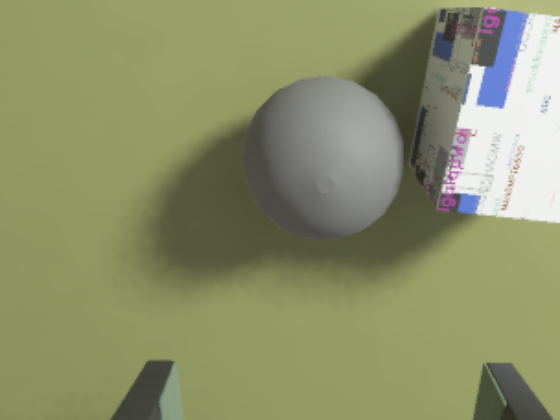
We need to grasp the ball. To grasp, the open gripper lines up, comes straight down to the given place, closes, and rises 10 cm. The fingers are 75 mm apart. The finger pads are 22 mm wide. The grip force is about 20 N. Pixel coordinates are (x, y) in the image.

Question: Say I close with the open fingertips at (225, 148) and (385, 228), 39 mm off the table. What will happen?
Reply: It's held firmly, and lifts cleanly.
